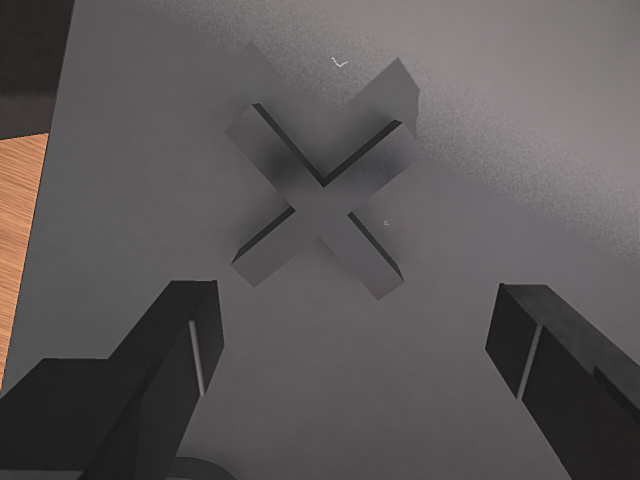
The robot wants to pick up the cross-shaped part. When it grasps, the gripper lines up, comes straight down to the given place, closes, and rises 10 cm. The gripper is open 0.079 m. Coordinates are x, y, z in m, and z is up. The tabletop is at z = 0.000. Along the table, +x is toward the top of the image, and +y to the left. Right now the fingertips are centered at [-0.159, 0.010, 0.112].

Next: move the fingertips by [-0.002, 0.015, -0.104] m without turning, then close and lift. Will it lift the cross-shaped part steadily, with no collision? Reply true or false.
true

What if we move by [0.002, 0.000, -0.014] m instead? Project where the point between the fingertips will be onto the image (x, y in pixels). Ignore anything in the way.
[352, 286]

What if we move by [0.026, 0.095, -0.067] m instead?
[129, 177]

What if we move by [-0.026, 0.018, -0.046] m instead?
[304, 304]

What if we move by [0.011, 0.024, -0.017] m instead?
[278, 257]

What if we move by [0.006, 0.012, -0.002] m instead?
[315, 294]

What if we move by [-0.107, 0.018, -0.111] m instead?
[310, 353]

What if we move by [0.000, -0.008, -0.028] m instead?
[372, 271]

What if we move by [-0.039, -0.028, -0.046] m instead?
[406, 329]
